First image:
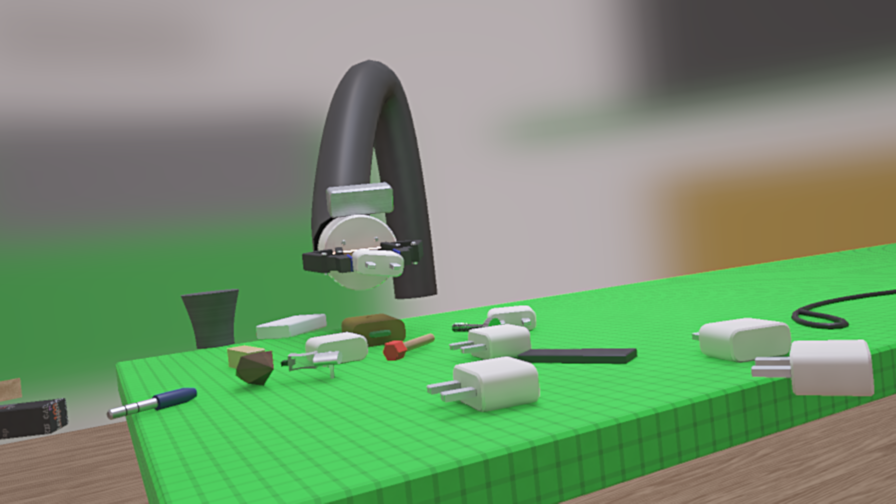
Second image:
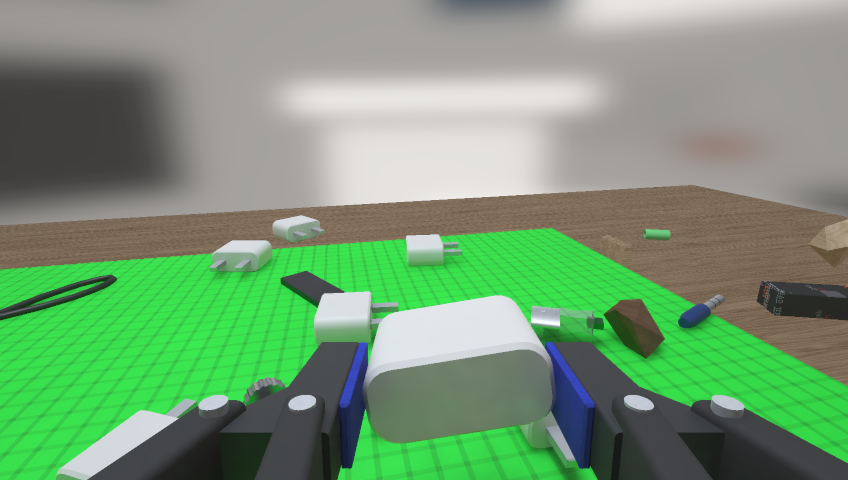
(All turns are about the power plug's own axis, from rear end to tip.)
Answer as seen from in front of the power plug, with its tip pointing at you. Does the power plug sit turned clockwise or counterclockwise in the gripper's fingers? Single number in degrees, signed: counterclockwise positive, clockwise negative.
-10.0
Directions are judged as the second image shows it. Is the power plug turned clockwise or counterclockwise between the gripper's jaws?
counterclockwise
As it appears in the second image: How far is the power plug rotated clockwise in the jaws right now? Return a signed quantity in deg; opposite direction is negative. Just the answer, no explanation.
-10.0
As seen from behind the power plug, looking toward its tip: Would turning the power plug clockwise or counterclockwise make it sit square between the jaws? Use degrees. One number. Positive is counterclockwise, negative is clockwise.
-10.0
